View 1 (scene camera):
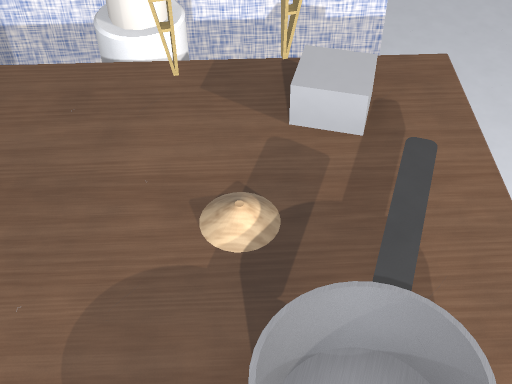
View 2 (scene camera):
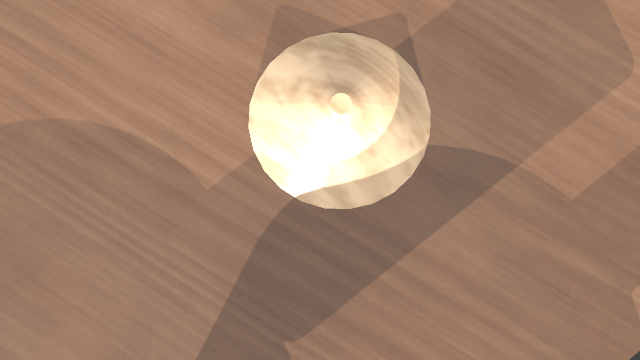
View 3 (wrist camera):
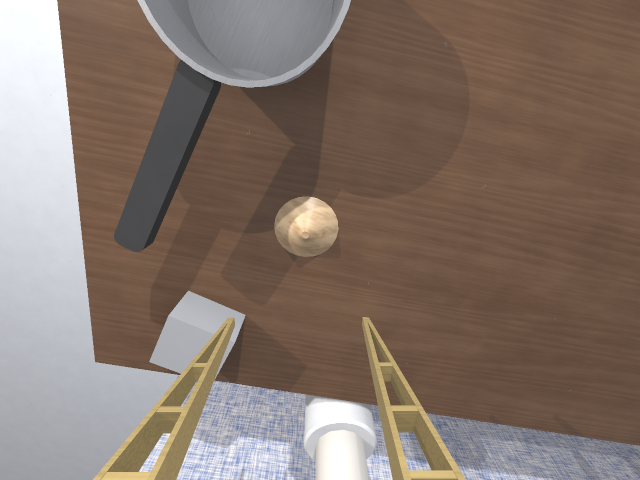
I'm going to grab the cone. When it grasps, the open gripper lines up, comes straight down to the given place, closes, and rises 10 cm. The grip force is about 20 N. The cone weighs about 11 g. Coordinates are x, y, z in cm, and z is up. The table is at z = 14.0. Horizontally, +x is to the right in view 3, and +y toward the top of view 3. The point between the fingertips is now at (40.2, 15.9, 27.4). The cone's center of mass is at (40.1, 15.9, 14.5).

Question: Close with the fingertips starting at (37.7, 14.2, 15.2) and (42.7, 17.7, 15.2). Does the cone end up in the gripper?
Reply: No
